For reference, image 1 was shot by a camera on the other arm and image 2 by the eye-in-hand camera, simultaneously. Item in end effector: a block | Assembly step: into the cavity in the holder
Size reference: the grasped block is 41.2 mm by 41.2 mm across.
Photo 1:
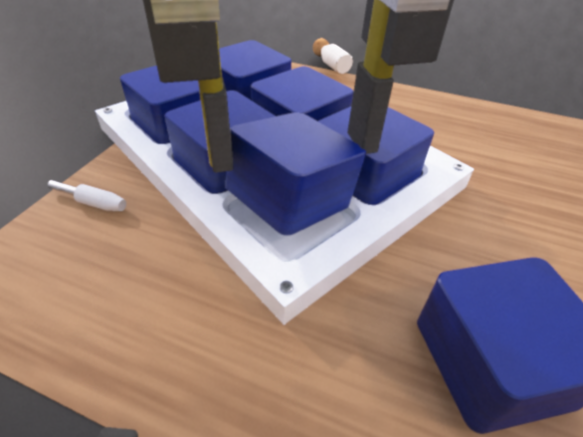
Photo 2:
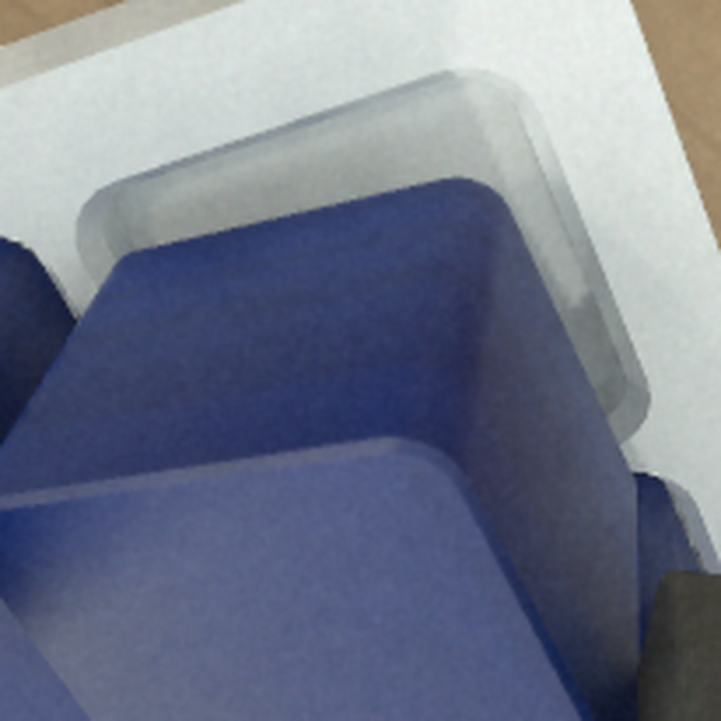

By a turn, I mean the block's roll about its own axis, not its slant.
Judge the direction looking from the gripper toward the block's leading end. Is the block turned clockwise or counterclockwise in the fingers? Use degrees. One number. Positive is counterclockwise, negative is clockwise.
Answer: 29

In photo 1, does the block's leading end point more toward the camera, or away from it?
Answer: away
